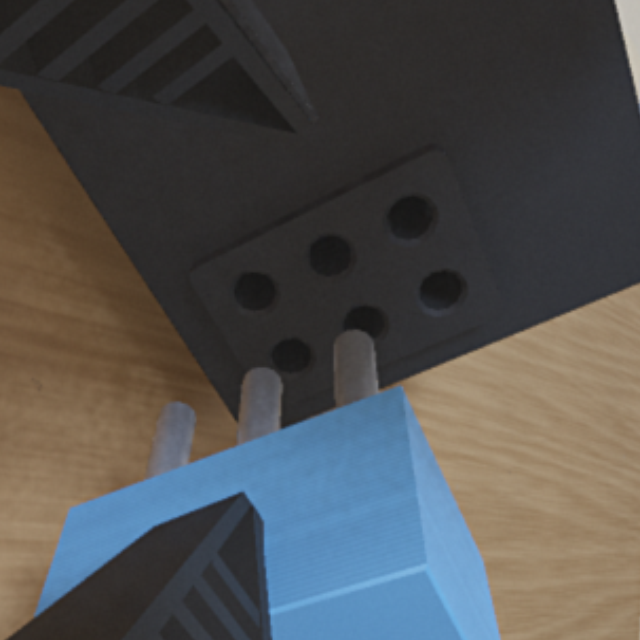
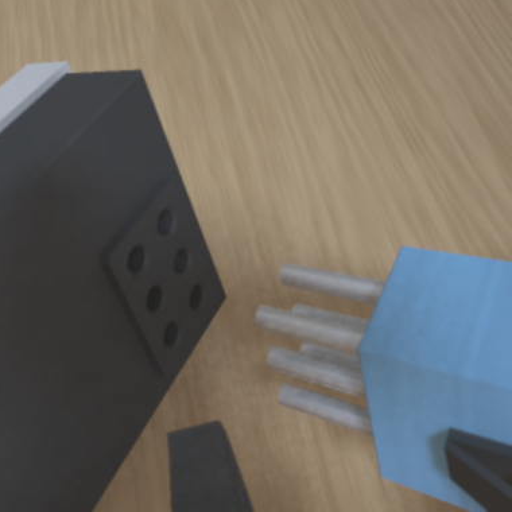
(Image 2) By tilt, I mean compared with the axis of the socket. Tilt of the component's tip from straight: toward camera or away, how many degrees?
Toward, 2°

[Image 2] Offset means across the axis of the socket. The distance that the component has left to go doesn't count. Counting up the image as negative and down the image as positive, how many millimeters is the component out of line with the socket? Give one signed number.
+6 mm

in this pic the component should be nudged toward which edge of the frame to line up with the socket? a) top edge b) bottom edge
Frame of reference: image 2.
a

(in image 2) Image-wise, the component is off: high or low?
Low

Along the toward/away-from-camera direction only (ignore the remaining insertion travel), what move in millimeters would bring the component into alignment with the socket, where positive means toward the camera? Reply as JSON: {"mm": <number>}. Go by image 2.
{"mm": 9}
